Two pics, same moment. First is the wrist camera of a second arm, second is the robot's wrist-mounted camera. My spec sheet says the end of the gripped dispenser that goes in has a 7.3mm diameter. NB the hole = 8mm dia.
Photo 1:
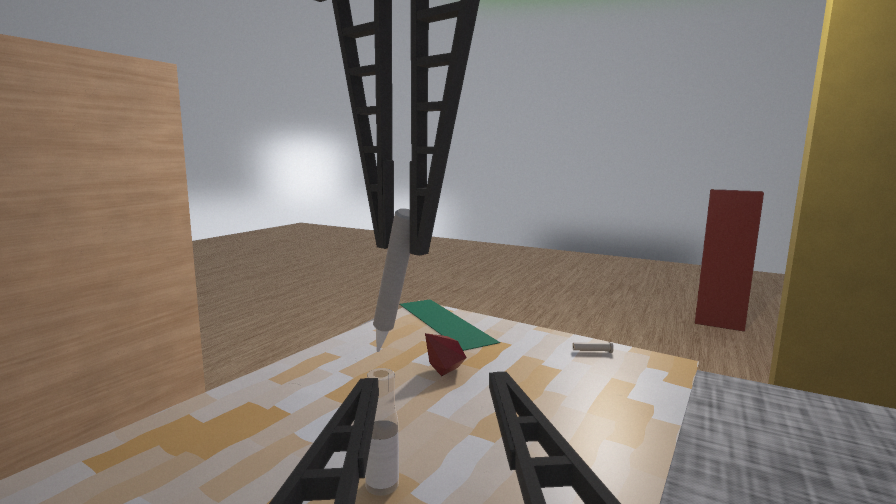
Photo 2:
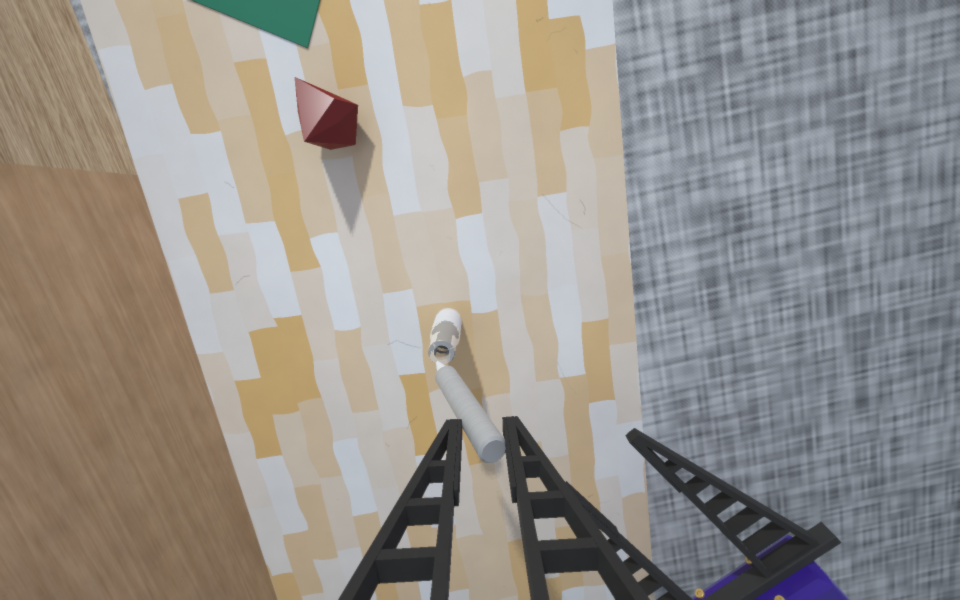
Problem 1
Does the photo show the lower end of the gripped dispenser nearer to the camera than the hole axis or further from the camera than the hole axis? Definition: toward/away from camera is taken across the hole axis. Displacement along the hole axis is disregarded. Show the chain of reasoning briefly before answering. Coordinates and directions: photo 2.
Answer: Photo 2: tip at (437, 362), hole at (441, 352)
Photo 1: tip at (377, 351), hole at (380, 373)
Let g be the gap along the axis, d the offset away from photo 2's camera, and s the offset to the right in photo 2
s ≈ -0.9 mm
In photo 2 it looks 5.0 mm out along the axis: 0.35 g + 0.94 d + 0.01 s = 5.0
In photo 1 it looks 10.9 mm out along the axis: 0.9 g - 0.2 d - 0.39 s = 10.9
Solving: g = 11.9 mm, d = 0.9 mm
Answer: Further
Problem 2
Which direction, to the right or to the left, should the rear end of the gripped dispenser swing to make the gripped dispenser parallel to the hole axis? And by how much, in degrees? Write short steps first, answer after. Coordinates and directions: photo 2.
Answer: Tip at (437, 362)
50 mm back along its center line: (469, 412)
If it were straight, that would be at (426, 411)
The difference has a component of 42.7 px to the right
At about 2.64 px/mm, that's 42.7 / 2.64 = 16.2 mm
Its rear end leans asin(16.2 / 50) = 19° that way, so its tip points to the left
Answer: 19° left
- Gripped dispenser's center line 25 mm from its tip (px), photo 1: (386, 309)
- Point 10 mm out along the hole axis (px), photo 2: (439, 359)
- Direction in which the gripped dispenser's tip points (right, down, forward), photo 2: [-0.36, -0.26, 0.90]
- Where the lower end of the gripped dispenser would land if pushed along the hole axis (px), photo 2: (439, 354)
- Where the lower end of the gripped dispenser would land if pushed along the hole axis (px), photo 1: (378, 373)
